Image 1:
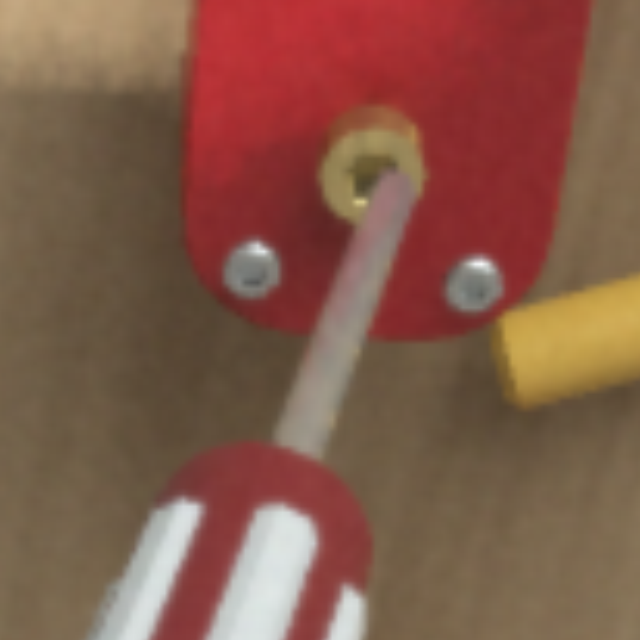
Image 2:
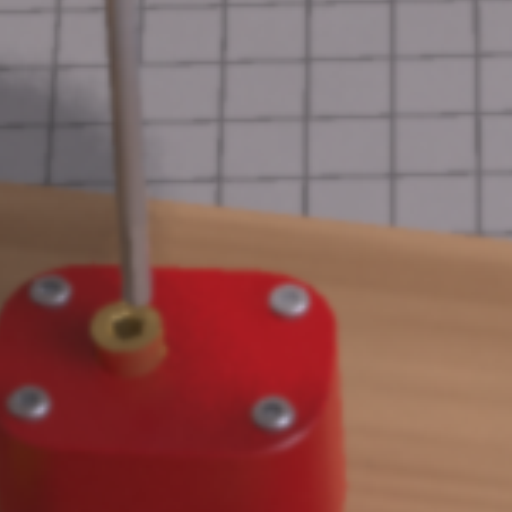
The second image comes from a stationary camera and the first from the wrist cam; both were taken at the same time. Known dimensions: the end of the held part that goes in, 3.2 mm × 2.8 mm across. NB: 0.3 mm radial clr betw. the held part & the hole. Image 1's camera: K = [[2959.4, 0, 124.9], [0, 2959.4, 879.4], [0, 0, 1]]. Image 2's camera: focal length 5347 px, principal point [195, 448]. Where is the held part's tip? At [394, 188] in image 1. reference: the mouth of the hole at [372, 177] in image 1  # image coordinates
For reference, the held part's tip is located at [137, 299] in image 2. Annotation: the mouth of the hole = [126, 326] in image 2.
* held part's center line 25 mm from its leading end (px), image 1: [332, 353]
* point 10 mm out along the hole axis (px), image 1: [379, 240]
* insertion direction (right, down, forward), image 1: [0.02, -0.62, 0.79]
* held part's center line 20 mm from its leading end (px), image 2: [127, 135]
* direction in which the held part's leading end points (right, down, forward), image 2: [0.04, 0.82, 0.57]
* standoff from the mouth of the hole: 5 mm
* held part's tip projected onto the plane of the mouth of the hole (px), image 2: [140, 334]
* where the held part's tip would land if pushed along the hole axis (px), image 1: [390, 156]
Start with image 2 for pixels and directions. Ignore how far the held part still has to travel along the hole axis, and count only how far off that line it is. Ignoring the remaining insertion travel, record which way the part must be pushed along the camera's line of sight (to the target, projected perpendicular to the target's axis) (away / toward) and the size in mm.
Away, 1 mm
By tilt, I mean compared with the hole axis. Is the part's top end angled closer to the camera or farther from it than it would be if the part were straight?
It's angled farther from the camera.
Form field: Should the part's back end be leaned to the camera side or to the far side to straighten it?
The back end should be leaned 12° to the camera side.
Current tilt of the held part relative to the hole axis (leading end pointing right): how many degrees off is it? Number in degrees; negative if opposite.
-2
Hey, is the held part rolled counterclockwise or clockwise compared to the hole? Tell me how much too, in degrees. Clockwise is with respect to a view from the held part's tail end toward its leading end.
Unclear from this view: somewhere between 13° clockwise and 20° counterclockwise. A closer look or another angle would help.
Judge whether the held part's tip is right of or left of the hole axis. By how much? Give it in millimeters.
1 mm right
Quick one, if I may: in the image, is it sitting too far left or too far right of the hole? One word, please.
right
